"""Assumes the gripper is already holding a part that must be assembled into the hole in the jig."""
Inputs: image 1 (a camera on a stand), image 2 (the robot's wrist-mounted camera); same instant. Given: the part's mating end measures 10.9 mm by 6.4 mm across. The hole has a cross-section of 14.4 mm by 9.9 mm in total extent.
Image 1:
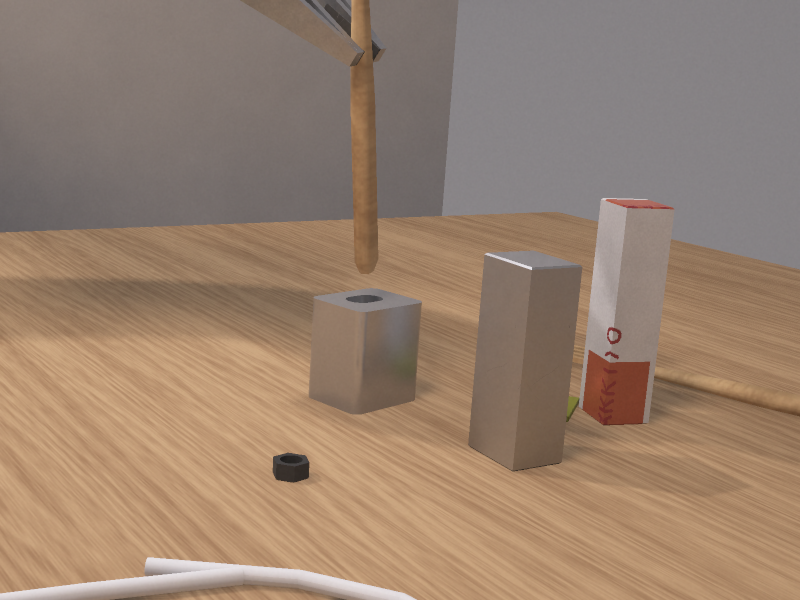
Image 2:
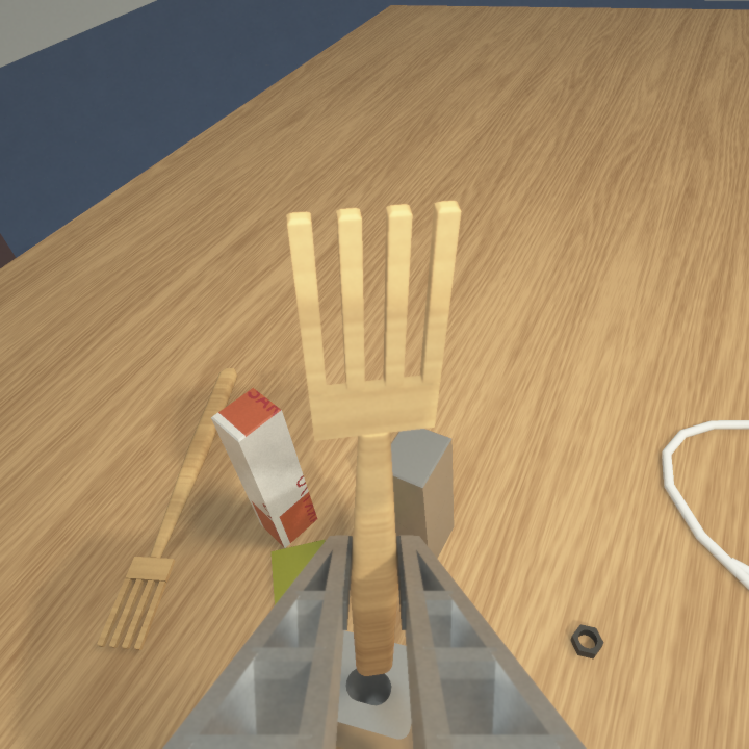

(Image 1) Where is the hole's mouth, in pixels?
(364, 298)
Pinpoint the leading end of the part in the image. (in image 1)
(366, 271)
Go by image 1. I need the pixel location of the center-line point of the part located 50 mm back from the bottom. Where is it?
(363, 126)
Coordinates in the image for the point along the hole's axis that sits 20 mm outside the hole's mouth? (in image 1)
(368, 242)
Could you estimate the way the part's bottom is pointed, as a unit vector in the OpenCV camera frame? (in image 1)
[0.01, 0.96, 0.30]
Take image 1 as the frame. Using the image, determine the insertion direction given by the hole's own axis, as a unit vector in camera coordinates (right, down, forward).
[-0.07, 0.97, 0.22]
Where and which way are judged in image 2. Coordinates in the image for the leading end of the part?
(374, 667)
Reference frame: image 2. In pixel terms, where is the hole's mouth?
(368, 686)
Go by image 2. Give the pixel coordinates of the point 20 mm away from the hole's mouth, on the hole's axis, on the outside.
(360, 663)
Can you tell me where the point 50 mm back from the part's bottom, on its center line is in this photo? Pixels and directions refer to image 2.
(374, 601)
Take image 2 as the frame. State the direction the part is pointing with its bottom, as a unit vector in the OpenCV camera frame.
[0.00, 0.68, 0.73]
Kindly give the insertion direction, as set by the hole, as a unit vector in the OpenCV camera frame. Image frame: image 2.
[0.11, 0.70, 0.71]
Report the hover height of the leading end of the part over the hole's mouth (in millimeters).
10.5 mm
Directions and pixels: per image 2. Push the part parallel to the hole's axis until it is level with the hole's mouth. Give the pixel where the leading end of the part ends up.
(377, 679)
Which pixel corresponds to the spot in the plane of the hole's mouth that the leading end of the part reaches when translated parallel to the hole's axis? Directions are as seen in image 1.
(365, 301)
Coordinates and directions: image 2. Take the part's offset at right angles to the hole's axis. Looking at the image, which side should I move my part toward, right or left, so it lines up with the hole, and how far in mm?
Left, 3.4 mm
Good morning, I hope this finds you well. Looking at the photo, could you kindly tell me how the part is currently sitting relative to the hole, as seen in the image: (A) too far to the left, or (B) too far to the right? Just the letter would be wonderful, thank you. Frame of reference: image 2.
B
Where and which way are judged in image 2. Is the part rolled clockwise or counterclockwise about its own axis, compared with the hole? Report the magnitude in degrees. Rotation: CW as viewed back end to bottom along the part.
Counterclockwise, 24°
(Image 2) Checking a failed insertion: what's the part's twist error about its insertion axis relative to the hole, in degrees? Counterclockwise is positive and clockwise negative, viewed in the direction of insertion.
24°
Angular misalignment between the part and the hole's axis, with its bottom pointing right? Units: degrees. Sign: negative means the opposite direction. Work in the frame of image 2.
-5
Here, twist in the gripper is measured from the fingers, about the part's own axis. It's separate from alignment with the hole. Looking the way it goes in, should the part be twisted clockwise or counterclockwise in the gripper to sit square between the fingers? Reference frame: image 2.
It should be twisted clockwise in the gripper.
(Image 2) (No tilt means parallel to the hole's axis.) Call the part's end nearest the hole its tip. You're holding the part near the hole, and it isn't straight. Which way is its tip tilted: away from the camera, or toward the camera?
away
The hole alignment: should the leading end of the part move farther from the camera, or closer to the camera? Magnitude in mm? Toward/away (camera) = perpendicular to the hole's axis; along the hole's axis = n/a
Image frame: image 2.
Closer, 0.8 mm
